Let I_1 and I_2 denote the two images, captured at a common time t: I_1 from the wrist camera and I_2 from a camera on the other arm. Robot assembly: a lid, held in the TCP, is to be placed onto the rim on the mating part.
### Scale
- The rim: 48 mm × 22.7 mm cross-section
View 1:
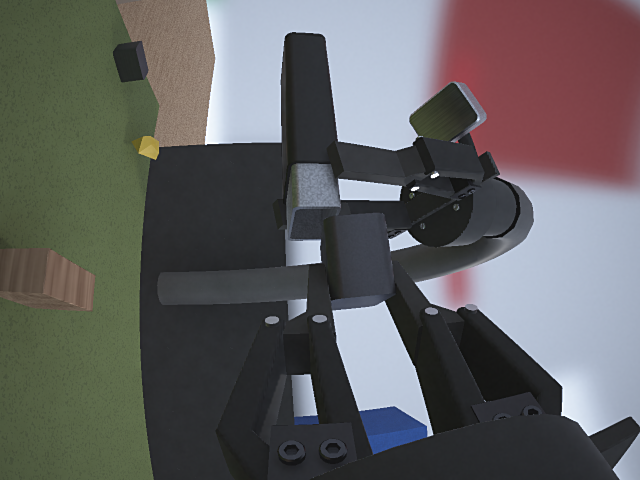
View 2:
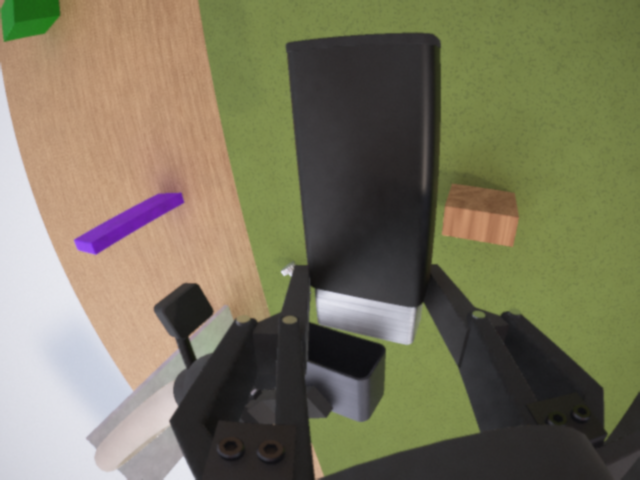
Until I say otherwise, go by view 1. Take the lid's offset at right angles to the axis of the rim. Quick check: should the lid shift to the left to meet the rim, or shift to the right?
It should shift to the left.
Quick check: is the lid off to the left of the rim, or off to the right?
It's off to the right.
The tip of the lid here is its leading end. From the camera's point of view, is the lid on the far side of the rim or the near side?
The near side
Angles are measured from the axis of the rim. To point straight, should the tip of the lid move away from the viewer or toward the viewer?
away
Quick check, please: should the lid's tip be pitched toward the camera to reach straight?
No
